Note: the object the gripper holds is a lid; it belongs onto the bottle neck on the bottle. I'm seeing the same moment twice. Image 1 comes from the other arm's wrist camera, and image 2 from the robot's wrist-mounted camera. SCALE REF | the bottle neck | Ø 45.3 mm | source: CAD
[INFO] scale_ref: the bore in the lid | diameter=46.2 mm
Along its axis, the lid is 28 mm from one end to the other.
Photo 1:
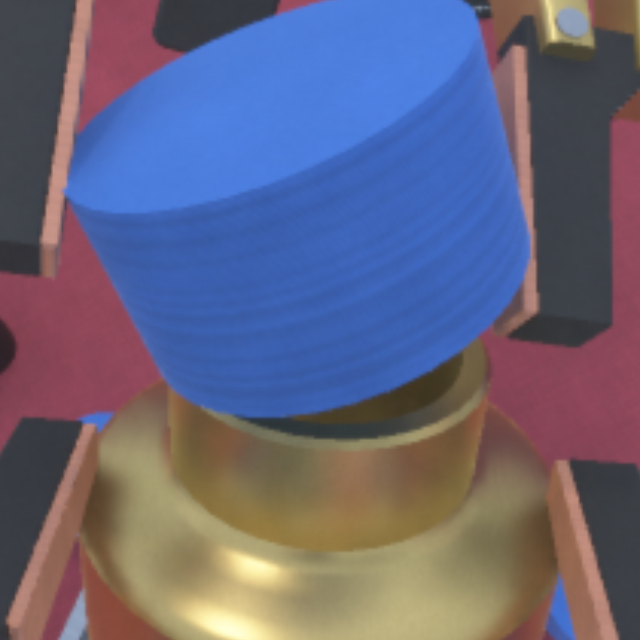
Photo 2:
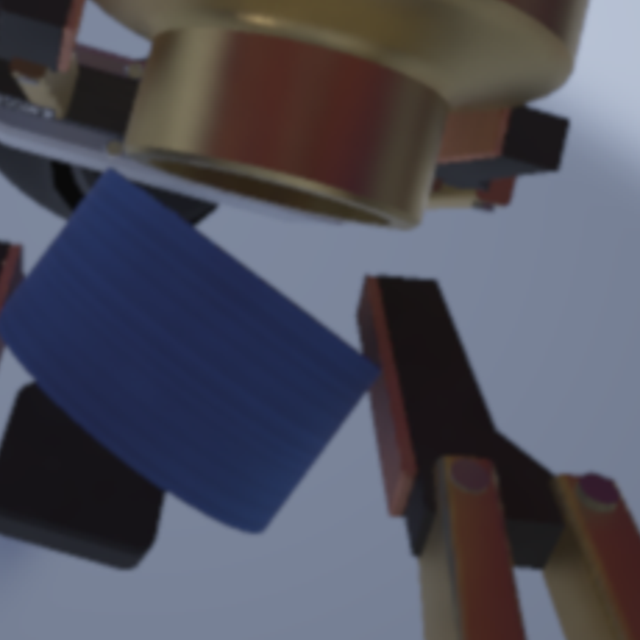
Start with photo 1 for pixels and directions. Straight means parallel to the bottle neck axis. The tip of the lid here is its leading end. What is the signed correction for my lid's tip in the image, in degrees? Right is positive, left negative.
-21°

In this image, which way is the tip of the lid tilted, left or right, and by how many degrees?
Right, 21 degrees

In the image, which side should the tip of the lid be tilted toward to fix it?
Left

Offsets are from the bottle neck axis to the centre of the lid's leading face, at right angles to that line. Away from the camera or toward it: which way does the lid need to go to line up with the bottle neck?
away

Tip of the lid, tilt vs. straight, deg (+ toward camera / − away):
-5°

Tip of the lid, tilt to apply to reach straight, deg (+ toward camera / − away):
5°
